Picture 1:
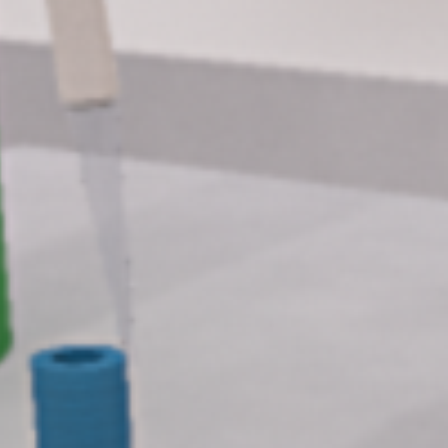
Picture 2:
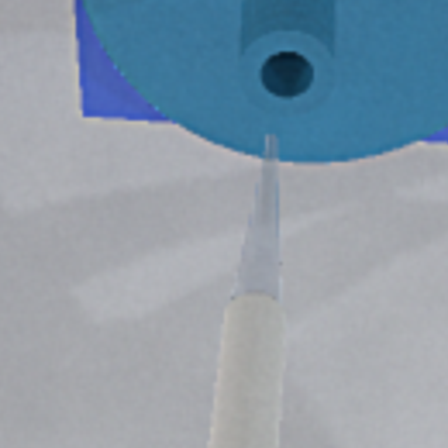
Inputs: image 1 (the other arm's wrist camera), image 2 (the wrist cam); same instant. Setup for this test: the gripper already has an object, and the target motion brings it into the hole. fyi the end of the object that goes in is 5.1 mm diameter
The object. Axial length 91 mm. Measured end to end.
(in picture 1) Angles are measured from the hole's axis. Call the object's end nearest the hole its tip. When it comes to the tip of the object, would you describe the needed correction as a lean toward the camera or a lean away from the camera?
Away
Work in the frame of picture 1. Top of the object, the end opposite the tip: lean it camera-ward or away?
Camera-ward
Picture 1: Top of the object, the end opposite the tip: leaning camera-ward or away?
Away
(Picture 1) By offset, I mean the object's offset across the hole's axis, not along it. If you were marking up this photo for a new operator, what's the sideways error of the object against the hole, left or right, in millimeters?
Right, 6 mm
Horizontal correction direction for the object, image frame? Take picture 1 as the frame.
left
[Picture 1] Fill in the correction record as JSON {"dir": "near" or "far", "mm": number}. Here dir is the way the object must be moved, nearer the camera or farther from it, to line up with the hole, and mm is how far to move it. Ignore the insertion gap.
{"dir": "far", "mm": 6}
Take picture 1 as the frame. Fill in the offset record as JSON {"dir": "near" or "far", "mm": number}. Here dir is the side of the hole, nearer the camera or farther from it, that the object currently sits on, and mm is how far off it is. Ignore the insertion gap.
{"dir": "near", "mm": 6}
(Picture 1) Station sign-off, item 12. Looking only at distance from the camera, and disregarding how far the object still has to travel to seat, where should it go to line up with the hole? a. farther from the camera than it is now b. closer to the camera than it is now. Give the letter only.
a
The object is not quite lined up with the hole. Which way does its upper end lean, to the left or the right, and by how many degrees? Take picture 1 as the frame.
To the left, 5°
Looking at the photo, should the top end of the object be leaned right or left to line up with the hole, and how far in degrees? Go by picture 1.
Right, 5°
